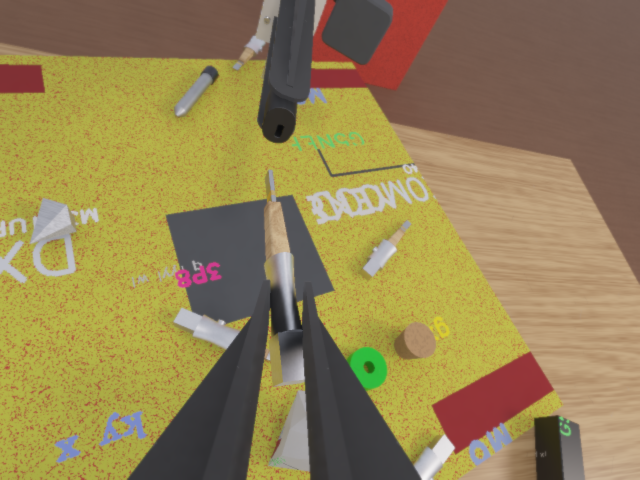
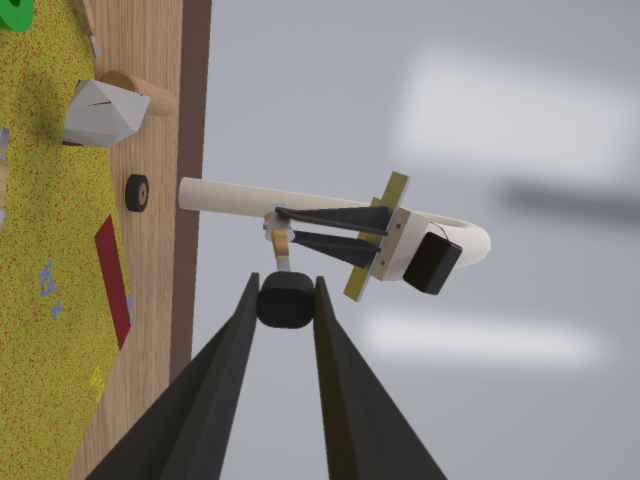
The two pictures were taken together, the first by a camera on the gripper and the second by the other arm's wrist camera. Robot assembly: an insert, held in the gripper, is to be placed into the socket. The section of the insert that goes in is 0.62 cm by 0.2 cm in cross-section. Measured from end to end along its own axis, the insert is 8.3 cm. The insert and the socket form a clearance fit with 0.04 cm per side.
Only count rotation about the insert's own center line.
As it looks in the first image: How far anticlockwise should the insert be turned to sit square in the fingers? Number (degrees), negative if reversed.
18
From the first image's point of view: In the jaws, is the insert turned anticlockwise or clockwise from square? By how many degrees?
clockwise, 18°
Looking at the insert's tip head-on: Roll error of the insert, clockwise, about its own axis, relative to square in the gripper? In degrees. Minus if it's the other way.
-18
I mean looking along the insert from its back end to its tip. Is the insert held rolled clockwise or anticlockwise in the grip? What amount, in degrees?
clockwise, 18°
